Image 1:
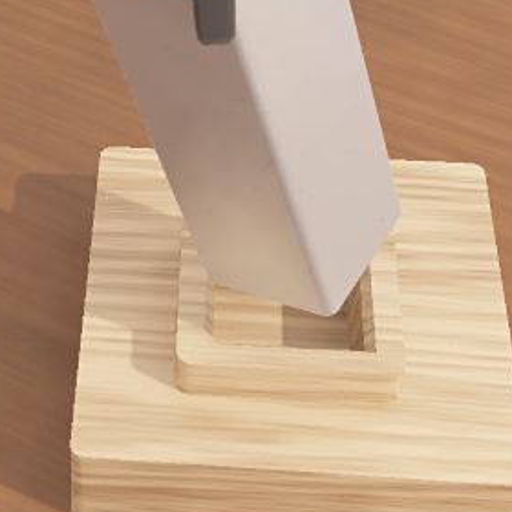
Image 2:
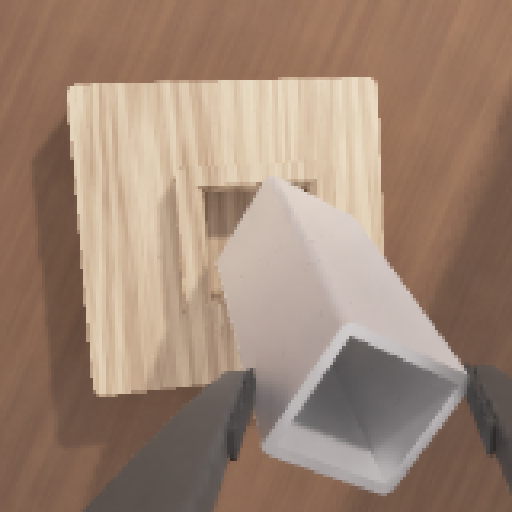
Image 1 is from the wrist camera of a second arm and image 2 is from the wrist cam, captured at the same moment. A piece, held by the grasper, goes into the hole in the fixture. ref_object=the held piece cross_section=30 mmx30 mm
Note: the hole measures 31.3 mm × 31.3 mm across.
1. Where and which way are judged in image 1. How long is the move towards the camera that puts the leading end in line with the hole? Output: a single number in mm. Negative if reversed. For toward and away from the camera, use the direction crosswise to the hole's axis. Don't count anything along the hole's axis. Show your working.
Leading end at (303, 244), hole at (288, 284)
Gap along the axis ≈ 18.0 mm
Pushed straight in, it lands at (293, 302)
Its miss has a component of 17.1 px towards the camera
Scale that way ≈ 3.49 px/mm
Offset = 17.1 / 3.49 = 4.9 mm
Answer: -4.9
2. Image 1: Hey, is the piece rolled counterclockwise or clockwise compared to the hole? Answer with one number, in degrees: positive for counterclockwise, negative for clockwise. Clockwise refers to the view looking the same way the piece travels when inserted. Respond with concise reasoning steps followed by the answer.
Across its leading end, its midline runs from (241, 228) to (370, 262)
Matched to the hole, that would run from (231, 257) to (378, 231)
So it's rolled about 31° clockwise
Answer: -31
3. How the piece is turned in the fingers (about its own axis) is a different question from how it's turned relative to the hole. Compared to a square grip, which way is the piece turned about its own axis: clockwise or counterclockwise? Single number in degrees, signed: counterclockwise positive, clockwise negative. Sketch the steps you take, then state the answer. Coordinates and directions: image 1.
Across its leading end, its midline runs from (241, 228) to (370, 262)
Square in the fingers, that would run from (231, 261) to (378, 227)
So it's rolled about 35° clockwise
Answer: -35
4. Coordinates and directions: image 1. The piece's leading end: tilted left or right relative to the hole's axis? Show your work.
Leading end at (303, 244)
50 mm back along its center line: (241, 57)
If it were straight, that would be at (338, 47)
The difference has a component of 93.6 px left
At about 5.76 px/mm, that's 93.6 / 5.76 = 16.2 mm
Its tail end leans asin(16.2 / 50) = 19° that way, so its leading end points right
Answer: Right
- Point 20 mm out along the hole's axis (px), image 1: (299, 219)
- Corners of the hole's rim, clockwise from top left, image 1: (216, 228), (358, 235), (366, 345), (213, 336)
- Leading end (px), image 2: (288, 243)
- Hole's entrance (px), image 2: (260, 243)
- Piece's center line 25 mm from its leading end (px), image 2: (307, 284)
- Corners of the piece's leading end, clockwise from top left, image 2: (269, 172), (361, 221), (305, 307), (213, 265)
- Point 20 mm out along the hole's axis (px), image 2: (271, 249)
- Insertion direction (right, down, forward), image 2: [-0.21, -0.10, 0.97]
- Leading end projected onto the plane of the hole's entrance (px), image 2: (277, 238)
